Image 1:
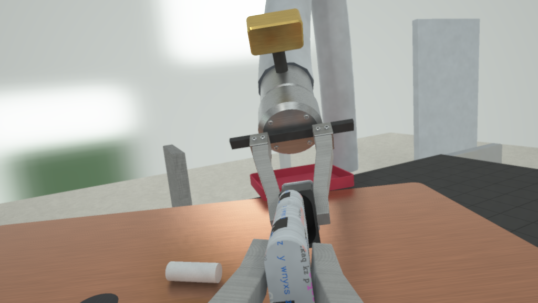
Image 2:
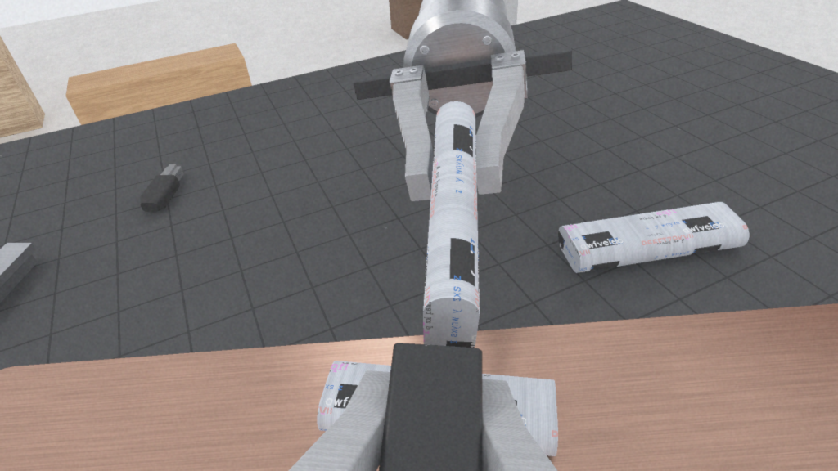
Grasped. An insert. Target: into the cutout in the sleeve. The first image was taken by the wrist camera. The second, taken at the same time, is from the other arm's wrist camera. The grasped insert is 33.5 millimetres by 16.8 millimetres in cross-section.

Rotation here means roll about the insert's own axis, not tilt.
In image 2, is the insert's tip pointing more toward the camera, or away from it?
toward
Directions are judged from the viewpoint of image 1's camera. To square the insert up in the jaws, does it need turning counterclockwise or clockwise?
clockwise
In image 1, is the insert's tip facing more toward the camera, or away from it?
away
